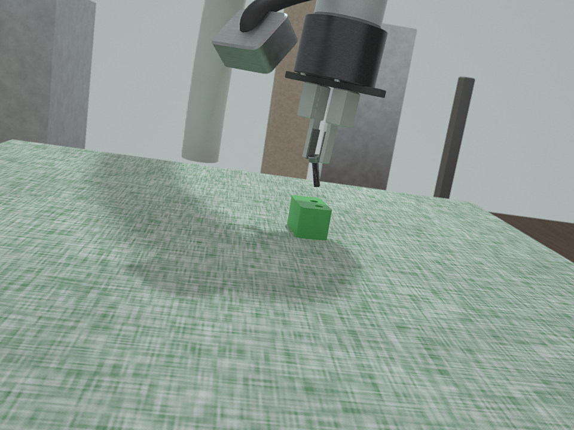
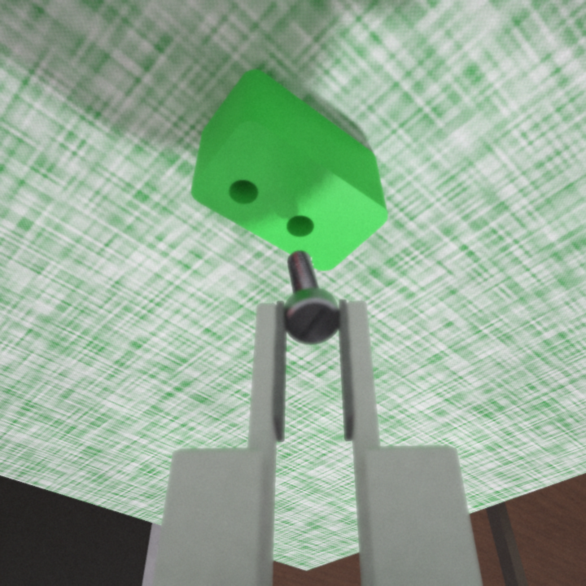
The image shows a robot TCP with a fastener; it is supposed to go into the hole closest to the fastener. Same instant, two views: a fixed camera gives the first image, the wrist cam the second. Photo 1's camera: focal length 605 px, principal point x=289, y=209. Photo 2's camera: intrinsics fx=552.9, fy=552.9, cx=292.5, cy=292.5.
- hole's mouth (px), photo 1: x=314, y=201
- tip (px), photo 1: x=316, y=186
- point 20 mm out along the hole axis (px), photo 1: x=317, y=178
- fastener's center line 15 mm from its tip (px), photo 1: x=315, y=169
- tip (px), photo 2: x=299, y=260
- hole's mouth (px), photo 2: x=300, y=226
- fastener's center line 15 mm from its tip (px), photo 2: x=306, y=291
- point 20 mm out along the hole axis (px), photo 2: x=302, y=280
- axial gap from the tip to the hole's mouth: 14 mm
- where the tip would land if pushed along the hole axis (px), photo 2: x=298, y=224
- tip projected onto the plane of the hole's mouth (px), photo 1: x=314, y=201

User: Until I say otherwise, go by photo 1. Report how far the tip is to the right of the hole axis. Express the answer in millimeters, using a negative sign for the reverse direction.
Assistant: 0

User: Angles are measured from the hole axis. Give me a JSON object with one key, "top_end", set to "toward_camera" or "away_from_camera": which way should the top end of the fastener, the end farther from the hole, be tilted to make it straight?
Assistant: {"top_end": "away_from_camera"}

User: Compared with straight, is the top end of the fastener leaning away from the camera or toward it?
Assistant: Toward

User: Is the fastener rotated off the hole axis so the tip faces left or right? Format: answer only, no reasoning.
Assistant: right

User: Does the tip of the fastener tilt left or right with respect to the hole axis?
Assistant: right
